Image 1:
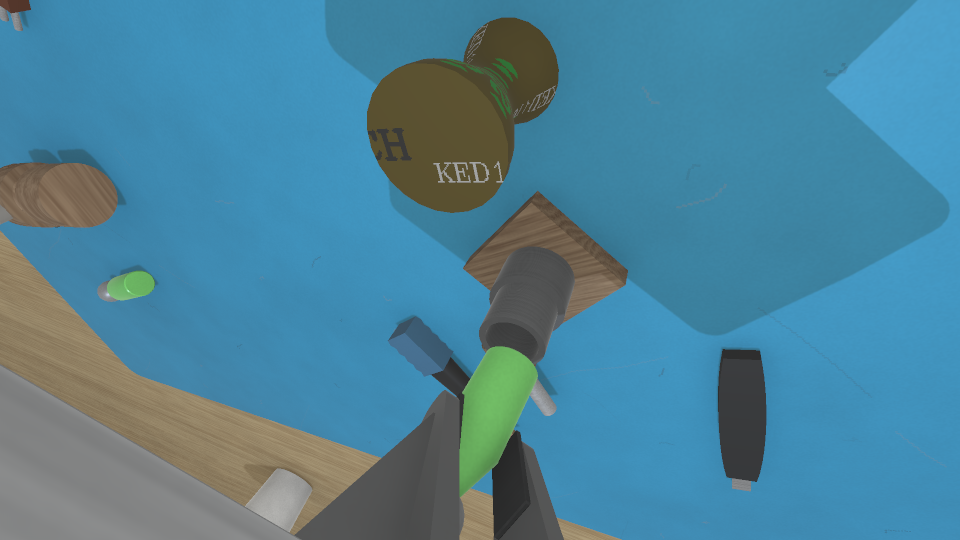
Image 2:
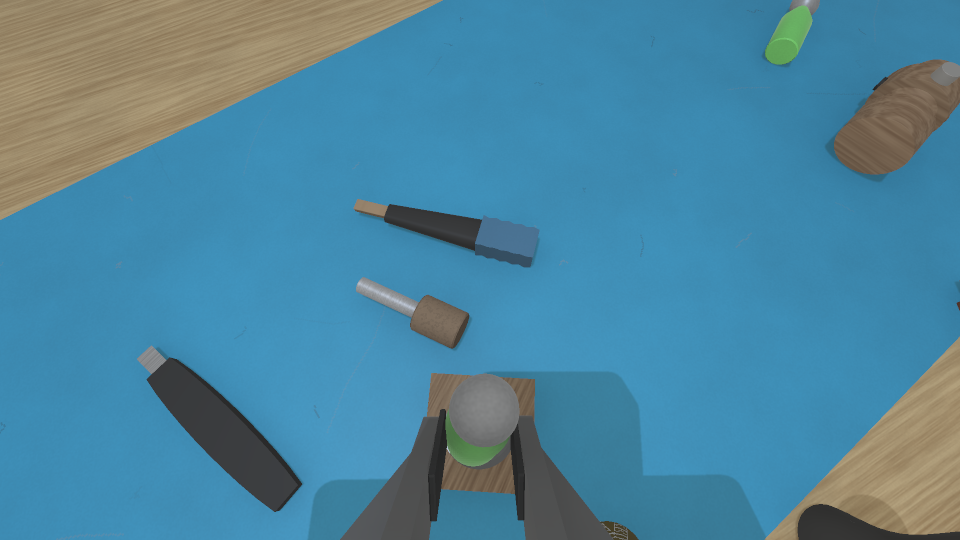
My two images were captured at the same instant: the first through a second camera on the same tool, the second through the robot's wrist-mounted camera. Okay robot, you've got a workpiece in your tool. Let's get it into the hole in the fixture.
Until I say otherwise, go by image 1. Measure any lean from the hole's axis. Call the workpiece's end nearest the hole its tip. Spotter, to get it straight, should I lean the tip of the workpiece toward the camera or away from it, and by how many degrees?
Away from the camera, 4°

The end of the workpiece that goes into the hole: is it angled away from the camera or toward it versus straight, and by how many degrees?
Toward the camera, 4°

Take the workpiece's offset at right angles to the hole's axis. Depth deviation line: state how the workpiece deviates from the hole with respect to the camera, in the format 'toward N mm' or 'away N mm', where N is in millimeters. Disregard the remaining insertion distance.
toward 2.0 mm

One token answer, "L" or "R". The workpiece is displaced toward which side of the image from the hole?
R

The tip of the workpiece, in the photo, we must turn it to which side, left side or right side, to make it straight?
left

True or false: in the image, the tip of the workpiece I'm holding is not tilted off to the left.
True

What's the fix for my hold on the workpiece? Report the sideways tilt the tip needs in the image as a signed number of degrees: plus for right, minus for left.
-6°
